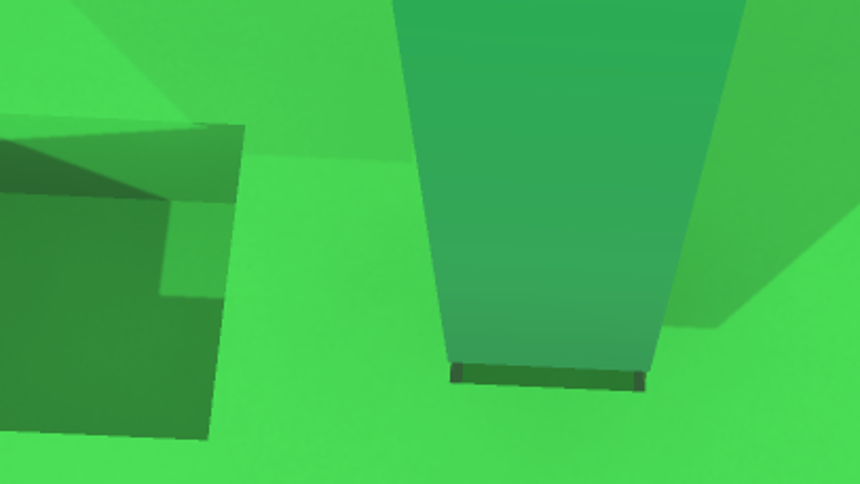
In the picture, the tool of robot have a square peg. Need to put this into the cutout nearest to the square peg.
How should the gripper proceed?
It's lined up and straight, so guide it straight in.
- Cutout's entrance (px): (552, 292)
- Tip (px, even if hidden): (553, 272)
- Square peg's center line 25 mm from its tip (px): (557, 190)
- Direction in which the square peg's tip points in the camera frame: [-0.03, 0.38, 0.92]
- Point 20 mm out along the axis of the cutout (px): (554, 233)
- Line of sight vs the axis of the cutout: 16.2°
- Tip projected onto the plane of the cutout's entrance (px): (552, 292)
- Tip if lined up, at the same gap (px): (553, 272)
